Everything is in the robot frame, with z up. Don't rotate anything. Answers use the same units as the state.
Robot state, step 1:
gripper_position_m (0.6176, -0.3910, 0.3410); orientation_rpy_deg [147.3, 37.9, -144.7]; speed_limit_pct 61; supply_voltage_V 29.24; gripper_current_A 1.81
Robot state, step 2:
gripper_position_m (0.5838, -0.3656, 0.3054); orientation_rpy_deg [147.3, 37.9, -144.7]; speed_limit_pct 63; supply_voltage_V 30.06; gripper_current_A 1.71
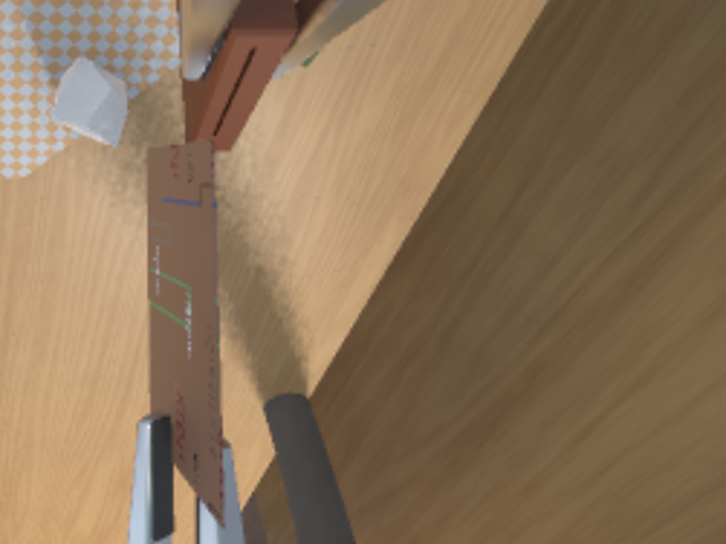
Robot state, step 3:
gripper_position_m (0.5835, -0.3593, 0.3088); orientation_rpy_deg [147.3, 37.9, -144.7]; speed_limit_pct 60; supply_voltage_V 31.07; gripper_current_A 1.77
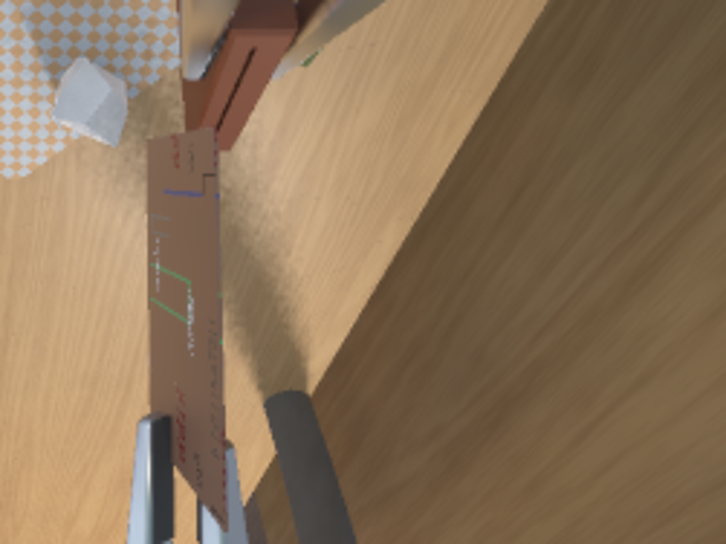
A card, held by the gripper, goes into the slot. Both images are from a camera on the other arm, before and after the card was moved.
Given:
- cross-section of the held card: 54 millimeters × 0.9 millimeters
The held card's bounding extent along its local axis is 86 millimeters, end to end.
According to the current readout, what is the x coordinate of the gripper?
0.5835 m
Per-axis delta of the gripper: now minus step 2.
(-0.0003, 0.0063, 0.0034)
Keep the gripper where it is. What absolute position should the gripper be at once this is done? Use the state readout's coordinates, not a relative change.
(0.5835, -0.3593, 0.3088)
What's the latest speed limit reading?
60%
